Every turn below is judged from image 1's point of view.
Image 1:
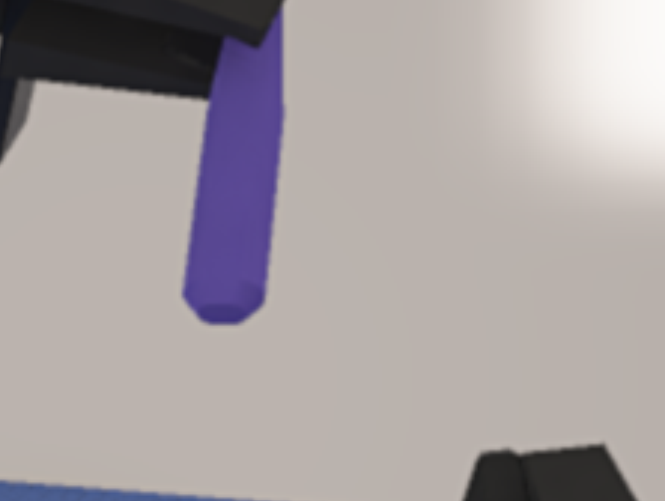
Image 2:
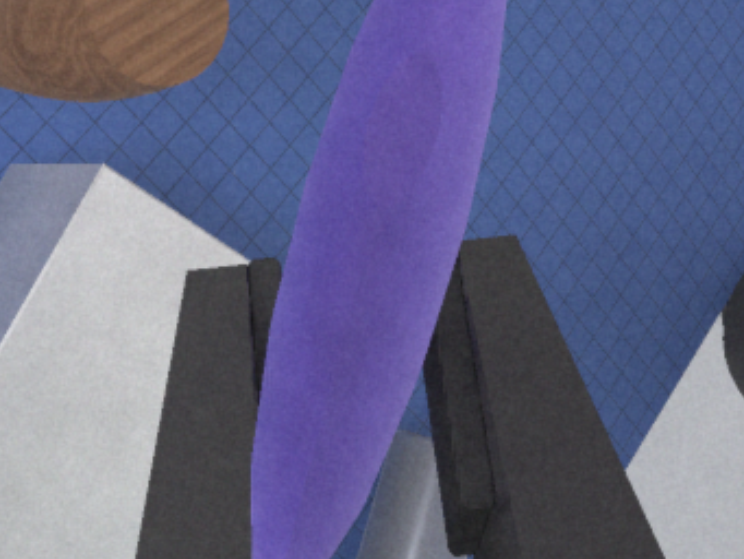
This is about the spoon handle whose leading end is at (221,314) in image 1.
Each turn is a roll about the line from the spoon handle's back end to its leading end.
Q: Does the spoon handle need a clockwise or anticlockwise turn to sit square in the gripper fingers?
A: Clockwise

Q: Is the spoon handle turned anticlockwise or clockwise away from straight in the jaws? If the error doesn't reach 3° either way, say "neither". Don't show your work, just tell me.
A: Anticlockwise
